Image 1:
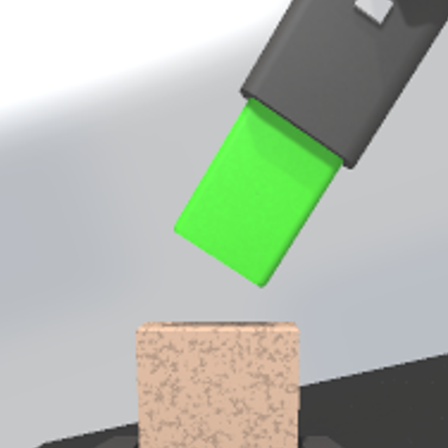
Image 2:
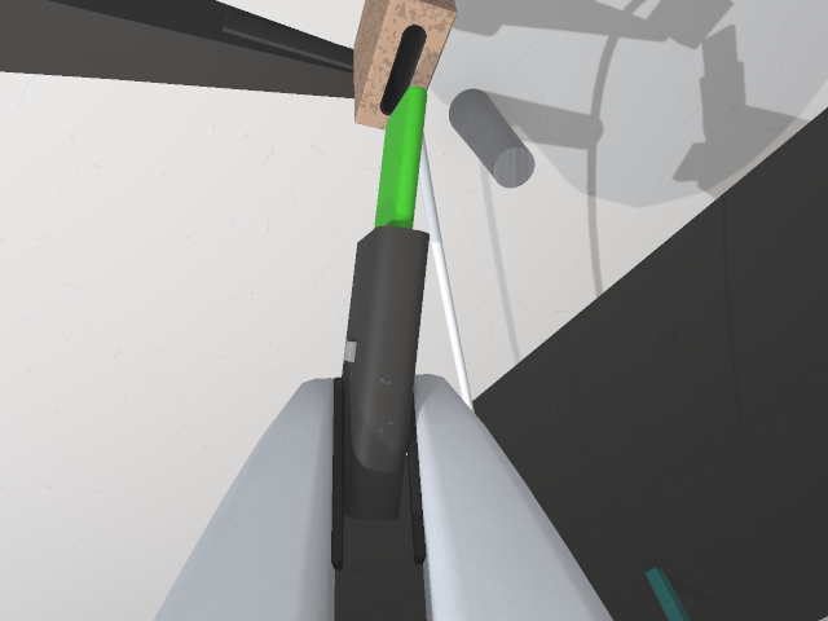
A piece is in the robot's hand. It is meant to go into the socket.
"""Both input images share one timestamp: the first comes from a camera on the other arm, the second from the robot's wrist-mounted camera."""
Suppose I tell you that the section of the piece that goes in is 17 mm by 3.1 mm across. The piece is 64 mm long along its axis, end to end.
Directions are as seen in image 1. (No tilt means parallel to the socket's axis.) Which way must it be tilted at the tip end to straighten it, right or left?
right
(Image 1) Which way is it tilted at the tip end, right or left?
left
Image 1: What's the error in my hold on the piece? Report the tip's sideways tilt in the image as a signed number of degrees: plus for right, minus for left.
-32°
